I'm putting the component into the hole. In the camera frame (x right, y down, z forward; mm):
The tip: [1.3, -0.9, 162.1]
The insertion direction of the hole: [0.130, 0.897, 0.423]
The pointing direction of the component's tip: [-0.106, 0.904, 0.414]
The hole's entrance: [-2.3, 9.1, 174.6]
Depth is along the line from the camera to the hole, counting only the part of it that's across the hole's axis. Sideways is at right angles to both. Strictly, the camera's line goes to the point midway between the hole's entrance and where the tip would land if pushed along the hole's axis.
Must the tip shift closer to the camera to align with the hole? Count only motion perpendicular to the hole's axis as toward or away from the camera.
no
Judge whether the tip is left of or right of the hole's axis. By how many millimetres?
5 mm right
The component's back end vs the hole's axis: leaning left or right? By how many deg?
14° right
